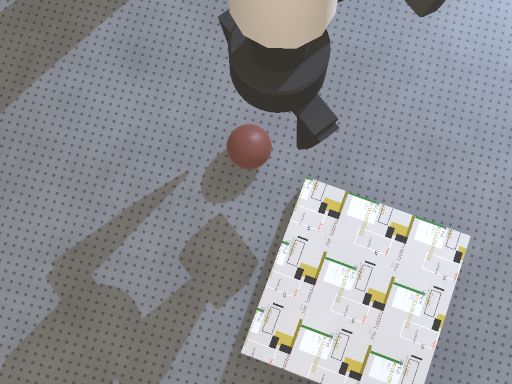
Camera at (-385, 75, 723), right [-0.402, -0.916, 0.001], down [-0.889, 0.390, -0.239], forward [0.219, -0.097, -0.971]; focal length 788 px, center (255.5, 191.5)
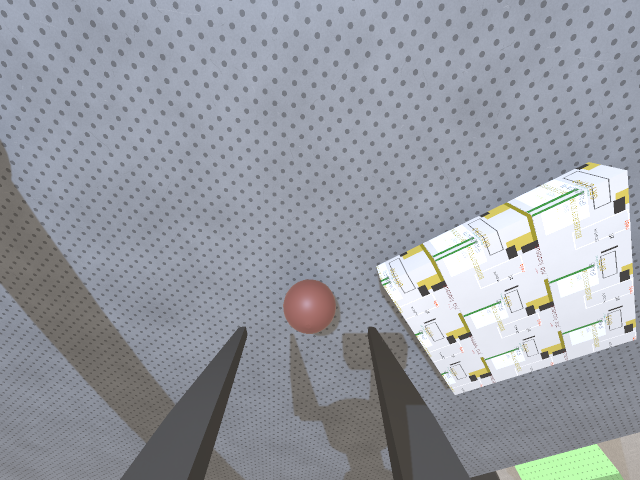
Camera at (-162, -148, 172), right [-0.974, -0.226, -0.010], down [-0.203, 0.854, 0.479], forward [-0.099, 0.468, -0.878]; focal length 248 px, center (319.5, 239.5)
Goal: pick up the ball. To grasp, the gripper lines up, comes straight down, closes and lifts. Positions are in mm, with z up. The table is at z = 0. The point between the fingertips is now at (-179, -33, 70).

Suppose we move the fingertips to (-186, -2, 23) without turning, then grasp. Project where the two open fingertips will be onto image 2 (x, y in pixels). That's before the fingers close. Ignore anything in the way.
(266, 311) and (353, 311)

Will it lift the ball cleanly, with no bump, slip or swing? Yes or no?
Yes
